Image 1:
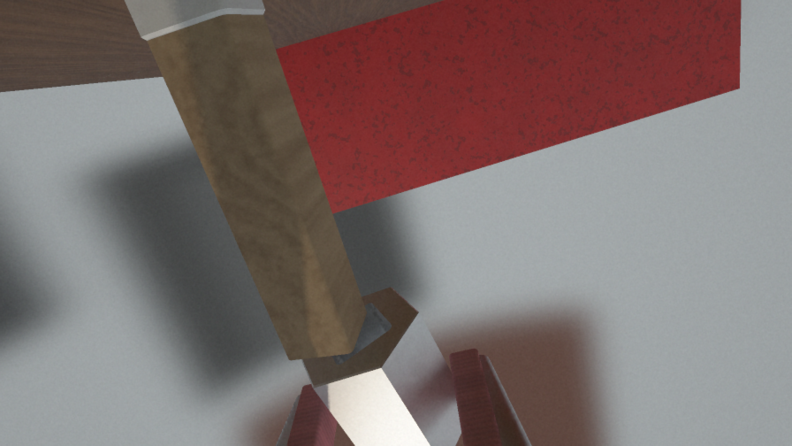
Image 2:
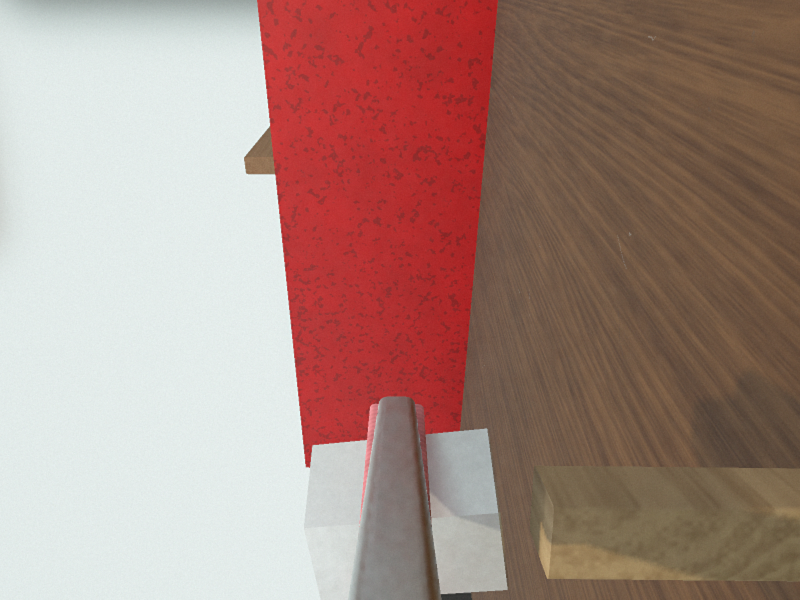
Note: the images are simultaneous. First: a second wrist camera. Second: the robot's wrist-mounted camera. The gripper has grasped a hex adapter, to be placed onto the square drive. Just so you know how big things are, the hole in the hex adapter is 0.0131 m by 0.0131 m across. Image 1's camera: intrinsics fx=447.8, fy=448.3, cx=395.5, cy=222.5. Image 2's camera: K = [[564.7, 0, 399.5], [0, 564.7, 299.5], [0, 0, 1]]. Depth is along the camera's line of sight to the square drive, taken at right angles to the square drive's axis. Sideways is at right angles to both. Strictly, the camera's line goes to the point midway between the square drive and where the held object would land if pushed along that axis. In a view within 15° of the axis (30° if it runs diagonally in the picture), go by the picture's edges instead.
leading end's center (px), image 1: x=355, y=331
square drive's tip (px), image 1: x=329, y=334
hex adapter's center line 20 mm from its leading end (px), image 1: x=395, y=395
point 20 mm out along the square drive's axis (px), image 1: x=360, y=412
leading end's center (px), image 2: x=497, y=501
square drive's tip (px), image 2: x=540, y=519
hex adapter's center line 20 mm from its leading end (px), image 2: x=385, y=510
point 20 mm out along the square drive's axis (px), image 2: x=416, y=518
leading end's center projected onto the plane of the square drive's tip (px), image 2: x=529, y=501
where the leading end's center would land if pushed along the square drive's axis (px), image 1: x=347, y=309

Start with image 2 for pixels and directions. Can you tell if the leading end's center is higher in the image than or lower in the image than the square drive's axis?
higher

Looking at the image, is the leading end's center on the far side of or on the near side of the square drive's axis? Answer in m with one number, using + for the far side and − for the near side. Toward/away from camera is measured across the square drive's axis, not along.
0.007

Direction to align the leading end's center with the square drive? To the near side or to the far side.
near side

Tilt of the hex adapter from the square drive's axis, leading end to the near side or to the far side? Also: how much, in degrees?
9.1 degrees to the near side

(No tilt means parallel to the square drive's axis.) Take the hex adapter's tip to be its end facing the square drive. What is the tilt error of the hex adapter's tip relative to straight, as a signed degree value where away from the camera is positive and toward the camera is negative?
-9.1°

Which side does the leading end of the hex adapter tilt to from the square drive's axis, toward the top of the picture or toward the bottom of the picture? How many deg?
4.9 degrees up

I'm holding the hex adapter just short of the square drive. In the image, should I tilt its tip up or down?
Down

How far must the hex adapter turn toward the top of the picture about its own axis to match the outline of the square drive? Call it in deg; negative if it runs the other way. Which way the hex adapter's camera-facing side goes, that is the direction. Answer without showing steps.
33.8

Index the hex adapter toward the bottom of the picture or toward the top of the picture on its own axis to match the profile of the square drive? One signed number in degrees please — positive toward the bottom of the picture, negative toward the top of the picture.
-33.8

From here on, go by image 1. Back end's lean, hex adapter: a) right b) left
a
